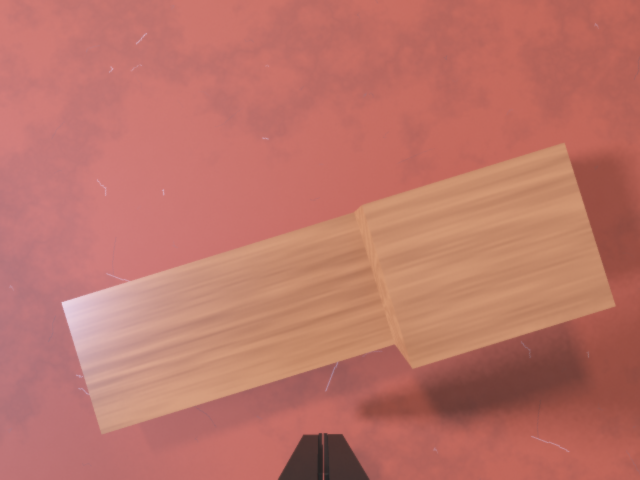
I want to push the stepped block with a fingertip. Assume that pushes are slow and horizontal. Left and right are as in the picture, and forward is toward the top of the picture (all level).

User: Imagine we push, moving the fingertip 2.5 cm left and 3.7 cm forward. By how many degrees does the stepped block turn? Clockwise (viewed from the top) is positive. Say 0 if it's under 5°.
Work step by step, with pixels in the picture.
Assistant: The push goes from [323, 441] to [238, 318].
In the picture, it goes mostly up.
The center of mass is at [353, 283].
The push's line passes left of the center of mass.
Pushing up, left of the center of mass, turns it clockwise.
Answer: 20
